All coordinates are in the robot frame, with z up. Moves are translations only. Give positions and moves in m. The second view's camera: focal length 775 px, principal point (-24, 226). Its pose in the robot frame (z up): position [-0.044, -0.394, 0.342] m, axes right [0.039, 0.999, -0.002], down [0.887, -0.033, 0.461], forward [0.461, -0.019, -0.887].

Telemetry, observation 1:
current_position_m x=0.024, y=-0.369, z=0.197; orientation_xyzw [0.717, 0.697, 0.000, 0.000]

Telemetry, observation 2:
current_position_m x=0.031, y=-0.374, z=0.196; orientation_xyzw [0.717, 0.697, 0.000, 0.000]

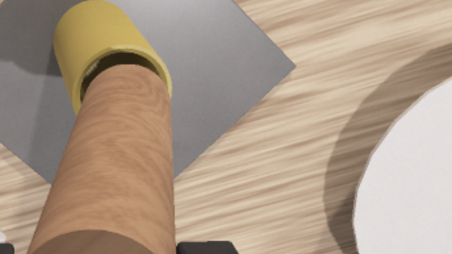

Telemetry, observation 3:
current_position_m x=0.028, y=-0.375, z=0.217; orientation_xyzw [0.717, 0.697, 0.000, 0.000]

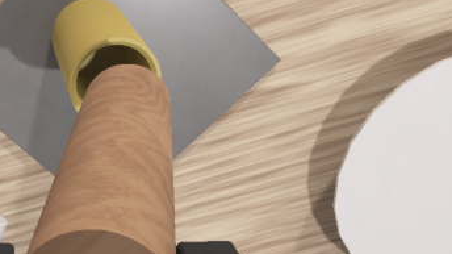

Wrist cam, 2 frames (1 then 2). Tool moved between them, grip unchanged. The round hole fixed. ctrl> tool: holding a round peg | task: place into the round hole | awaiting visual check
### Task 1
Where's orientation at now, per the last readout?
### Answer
[0.717, 0.697, 0.000, 0.000]
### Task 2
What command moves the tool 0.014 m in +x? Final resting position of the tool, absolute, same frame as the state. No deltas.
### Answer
x=0.042, y=-0.375, z=0.217
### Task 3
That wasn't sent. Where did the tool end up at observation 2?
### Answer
x=0.031, y=-0.374, z=0.196
